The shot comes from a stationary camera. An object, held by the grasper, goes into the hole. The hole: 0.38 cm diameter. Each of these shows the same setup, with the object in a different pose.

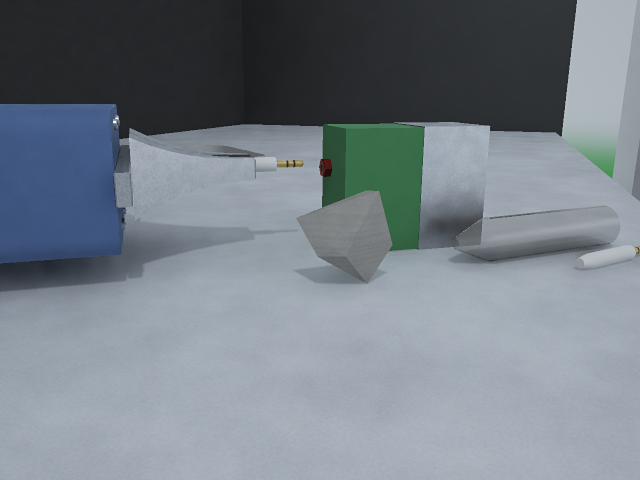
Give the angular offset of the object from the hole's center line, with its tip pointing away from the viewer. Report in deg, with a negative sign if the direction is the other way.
-2
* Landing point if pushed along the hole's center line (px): (320, 162)

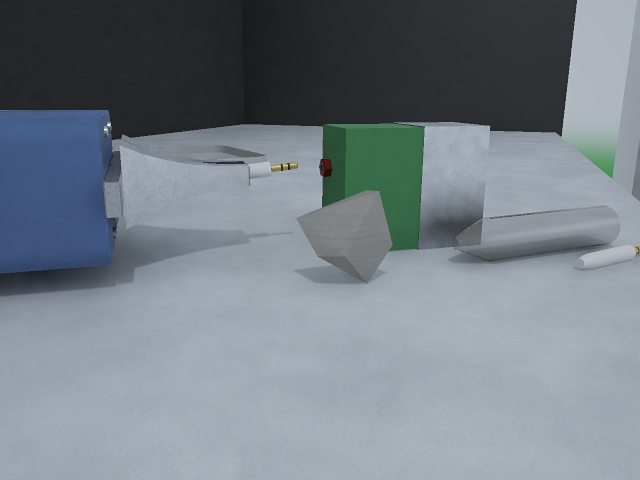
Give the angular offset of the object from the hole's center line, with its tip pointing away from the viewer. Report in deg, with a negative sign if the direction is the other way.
-3
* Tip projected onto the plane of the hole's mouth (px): (323, 164)

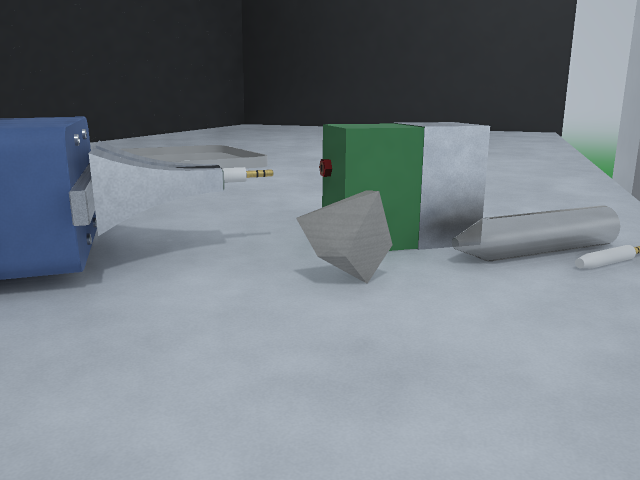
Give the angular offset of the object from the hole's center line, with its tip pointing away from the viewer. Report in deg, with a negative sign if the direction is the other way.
-1
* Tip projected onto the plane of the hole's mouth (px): (320, 171)

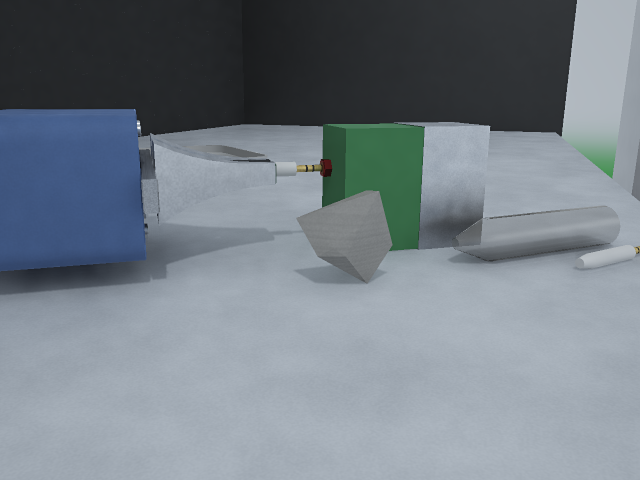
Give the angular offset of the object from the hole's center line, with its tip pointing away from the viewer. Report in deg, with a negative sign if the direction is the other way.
0
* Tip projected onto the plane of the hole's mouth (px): (321, 167)

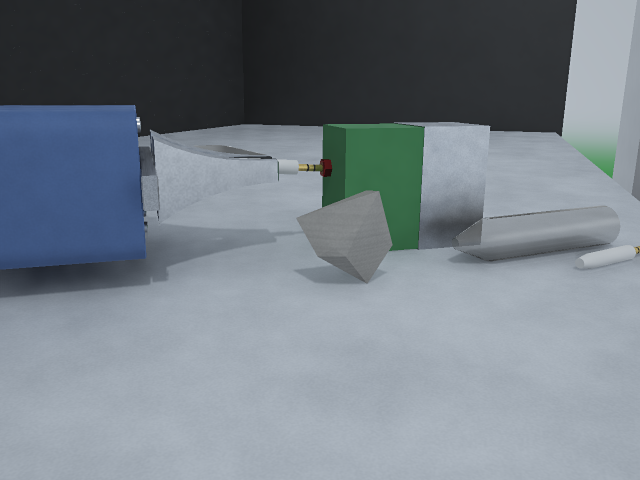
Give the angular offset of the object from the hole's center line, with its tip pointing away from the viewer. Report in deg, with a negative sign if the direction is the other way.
6
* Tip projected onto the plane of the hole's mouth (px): (322, 168)

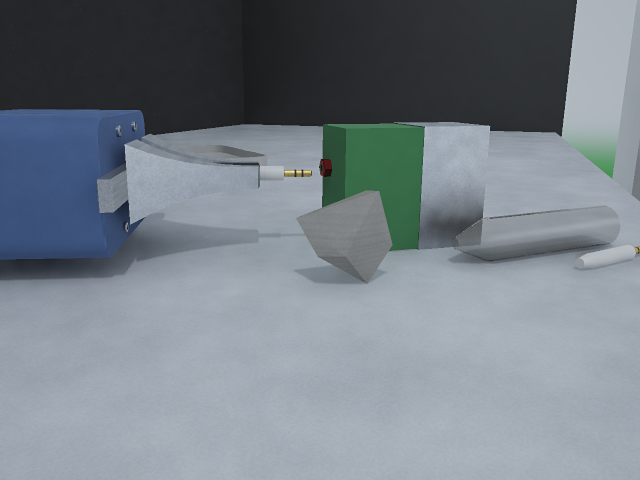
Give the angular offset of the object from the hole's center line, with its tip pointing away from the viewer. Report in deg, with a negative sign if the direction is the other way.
-11
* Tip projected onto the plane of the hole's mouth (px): (325, 172)

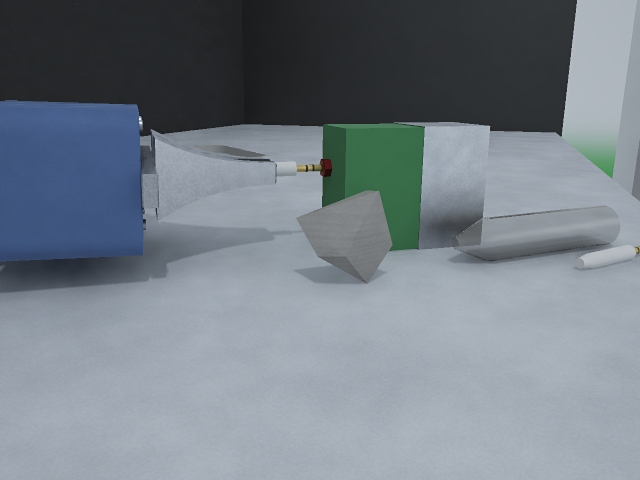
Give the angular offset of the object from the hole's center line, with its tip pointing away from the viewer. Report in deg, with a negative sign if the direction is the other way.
0
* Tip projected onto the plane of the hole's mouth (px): (321, 167)

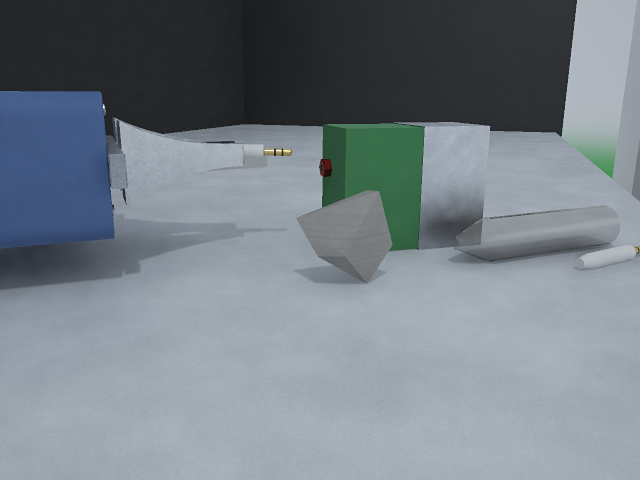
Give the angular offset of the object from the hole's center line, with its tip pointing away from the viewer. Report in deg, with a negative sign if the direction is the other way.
-12
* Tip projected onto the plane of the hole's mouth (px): (321, 151)
